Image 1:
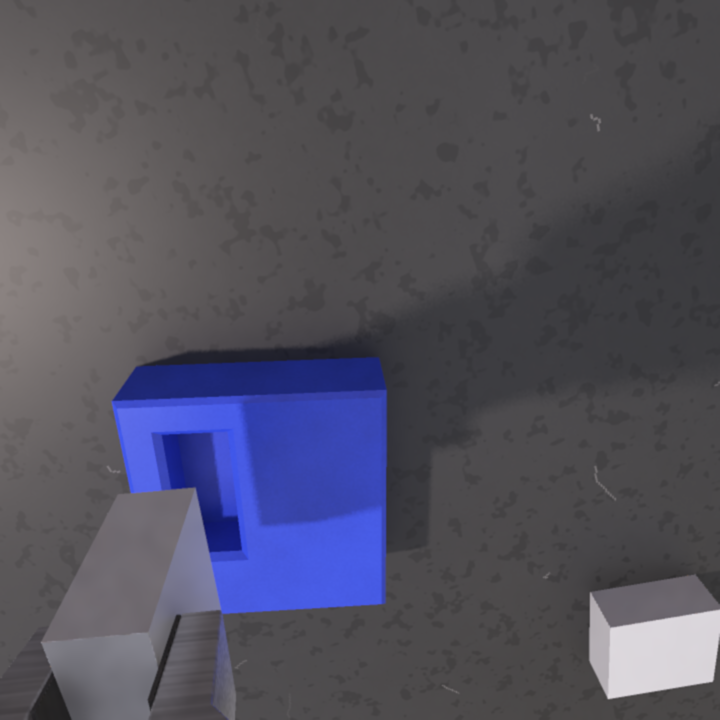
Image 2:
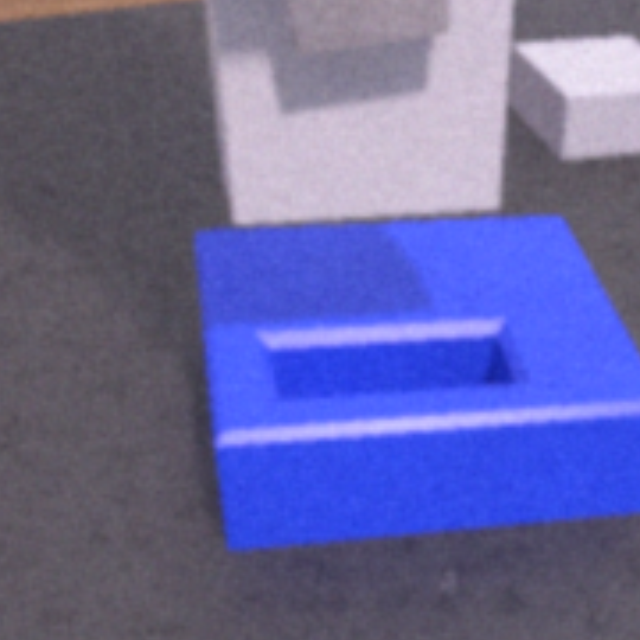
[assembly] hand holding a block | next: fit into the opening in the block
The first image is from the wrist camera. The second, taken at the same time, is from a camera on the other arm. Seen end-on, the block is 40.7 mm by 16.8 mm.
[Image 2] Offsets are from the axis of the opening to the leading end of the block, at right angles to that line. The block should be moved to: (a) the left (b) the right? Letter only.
b
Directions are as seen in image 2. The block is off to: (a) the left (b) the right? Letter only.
a
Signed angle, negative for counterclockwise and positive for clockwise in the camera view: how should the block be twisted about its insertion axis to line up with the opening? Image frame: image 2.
3°
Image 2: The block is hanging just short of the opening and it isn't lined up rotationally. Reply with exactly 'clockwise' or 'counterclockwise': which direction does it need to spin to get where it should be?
clockwise
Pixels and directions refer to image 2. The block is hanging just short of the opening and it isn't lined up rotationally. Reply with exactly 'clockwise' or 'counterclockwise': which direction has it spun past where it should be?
counterclockwise
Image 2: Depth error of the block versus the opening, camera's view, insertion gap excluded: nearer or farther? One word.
nearer
